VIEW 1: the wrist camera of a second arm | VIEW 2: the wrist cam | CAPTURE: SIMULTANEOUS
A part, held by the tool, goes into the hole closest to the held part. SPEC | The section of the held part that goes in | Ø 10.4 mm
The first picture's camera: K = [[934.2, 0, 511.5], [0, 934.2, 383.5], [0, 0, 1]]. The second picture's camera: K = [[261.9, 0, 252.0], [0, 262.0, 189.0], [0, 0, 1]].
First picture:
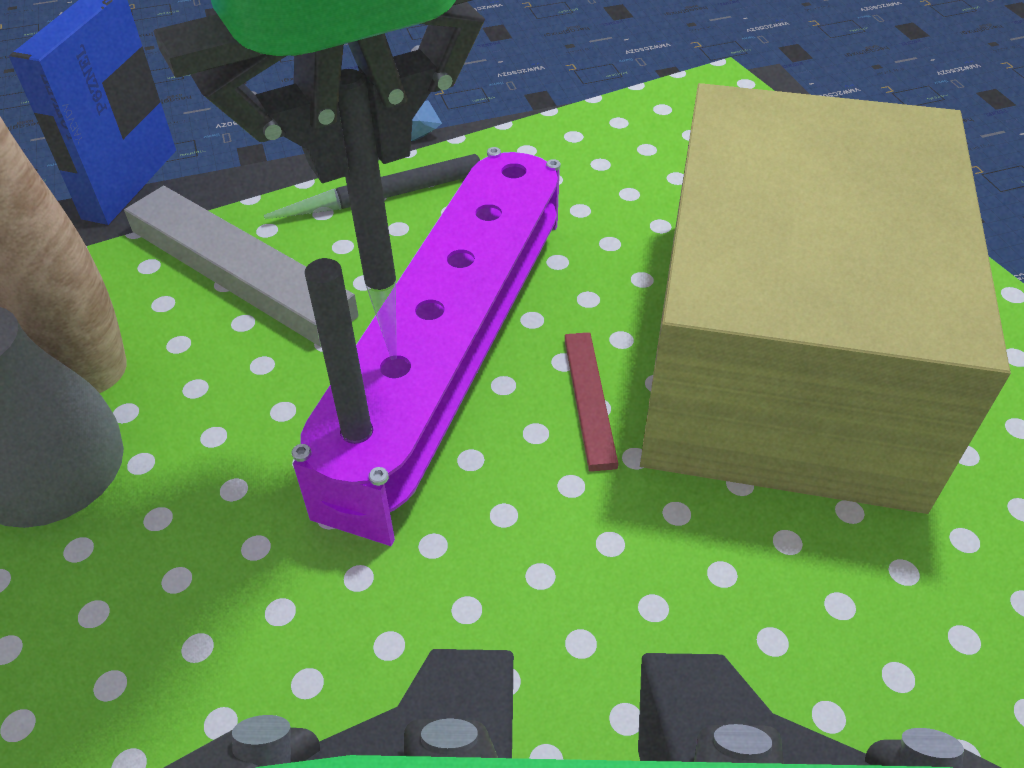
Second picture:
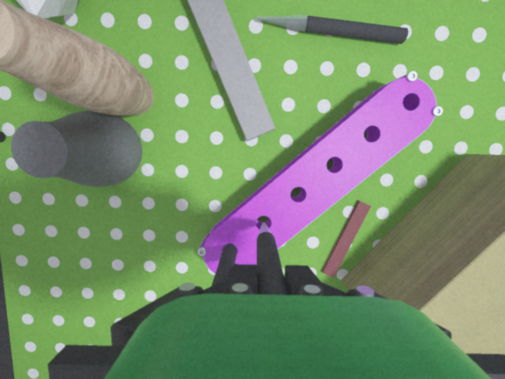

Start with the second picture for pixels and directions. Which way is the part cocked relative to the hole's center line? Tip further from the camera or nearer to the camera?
further
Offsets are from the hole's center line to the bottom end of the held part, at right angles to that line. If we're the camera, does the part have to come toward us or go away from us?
away from us
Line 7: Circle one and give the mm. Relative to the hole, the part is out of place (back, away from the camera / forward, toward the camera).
Forward, toward the camera, 0.7 mm
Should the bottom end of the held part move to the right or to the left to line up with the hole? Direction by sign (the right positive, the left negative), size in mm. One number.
-0.1
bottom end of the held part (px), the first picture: (393, 357)
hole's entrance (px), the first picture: (395, 366)
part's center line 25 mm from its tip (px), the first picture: (384, 306)
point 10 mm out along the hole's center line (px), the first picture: (392, 347)
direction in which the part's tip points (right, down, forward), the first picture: [0.03, 0.68, 0.73]
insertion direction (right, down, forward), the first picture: [0.01, 0.66, 0.75]
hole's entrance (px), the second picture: (263, 223)
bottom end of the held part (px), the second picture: (263, 223)
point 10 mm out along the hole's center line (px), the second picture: (264, 227)
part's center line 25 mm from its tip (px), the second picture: (265, 234)
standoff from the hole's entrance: 4.0 mm
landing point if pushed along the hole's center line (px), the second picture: (263, 222)
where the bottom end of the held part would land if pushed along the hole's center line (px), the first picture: (394, 365)
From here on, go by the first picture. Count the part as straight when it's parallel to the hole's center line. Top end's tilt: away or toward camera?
away
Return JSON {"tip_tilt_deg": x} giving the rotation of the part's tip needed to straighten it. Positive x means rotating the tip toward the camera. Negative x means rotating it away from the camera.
{"tip_tilt_deg": -2}
